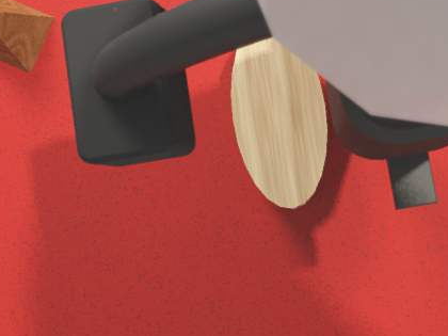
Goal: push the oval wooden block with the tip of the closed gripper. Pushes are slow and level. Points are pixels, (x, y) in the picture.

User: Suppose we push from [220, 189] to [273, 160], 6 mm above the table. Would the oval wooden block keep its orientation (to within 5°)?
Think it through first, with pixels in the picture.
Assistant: In the picture, it goes mostly right.
The center of mass is at [280, 117].
The push's line passes below the center of mass.
Pushing right, below the center of mass, turns it counterclockwise.
Answer: No
